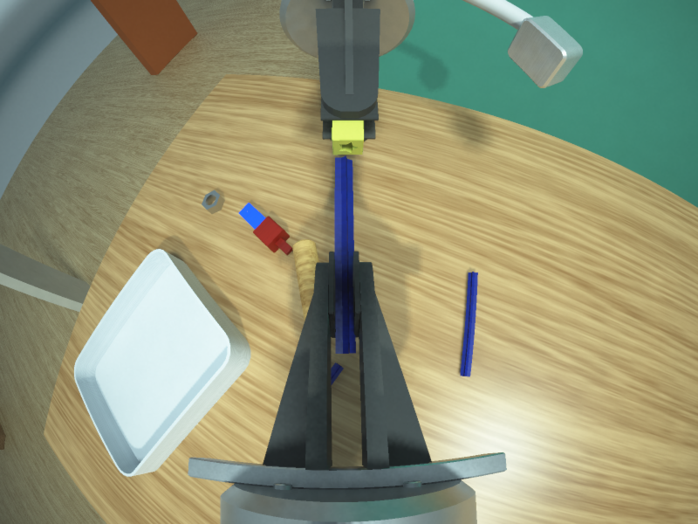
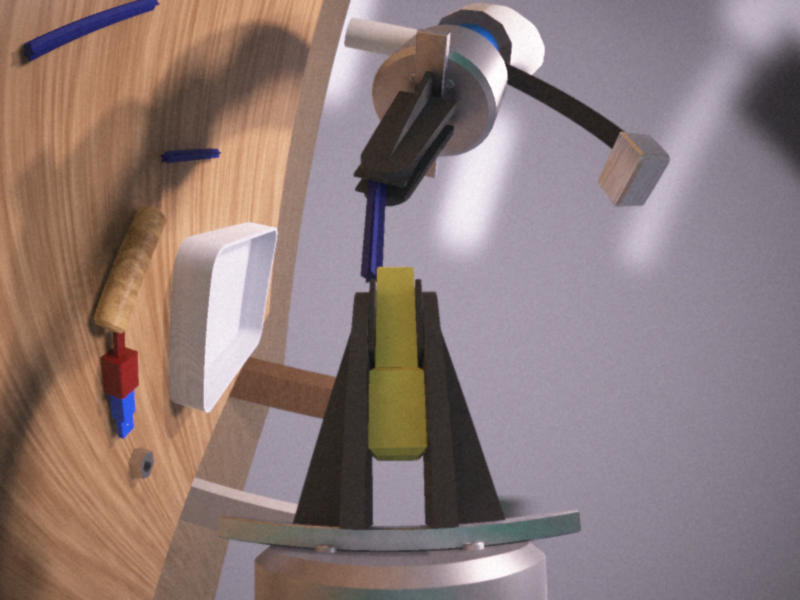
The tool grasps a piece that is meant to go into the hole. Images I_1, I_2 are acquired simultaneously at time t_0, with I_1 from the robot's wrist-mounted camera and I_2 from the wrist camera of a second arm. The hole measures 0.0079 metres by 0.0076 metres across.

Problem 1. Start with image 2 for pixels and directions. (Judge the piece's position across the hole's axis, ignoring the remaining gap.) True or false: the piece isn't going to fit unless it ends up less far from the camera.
True

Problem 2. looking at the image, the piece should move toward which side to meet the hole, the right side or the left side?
the right side

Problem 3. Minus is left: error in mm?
-7.9 mm

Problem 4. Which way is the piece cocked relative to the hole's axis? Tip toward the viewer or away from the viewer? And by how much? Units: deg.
0 degrees

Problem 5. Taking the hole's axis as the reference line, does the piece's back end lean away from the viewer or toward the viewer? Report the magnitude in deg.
0 degrees

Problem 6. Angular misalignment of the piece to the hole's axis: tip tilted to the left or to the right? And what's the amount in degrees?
left, 1 degree
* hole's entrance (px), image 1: x=347, y=147
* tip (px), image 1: x=342, y=160
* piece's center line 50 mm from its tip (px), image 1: x=343, y=282
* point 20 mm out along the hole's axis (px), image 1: x=348, y=194
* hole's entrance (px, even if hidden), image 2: x=395, y=277
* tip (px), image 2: x=371, y=277
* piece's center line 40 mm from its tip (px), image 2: x=376, y=196
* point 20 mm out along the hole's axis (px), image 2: x=395, y=231
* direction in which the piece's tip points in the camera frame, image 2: [0.00, 0.86, -0.51]
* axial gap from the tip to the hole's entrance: 1.1 mm
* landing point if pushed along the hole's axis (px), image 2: x=371, y=280
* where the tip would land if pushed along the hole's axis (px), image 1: x=342, y=158
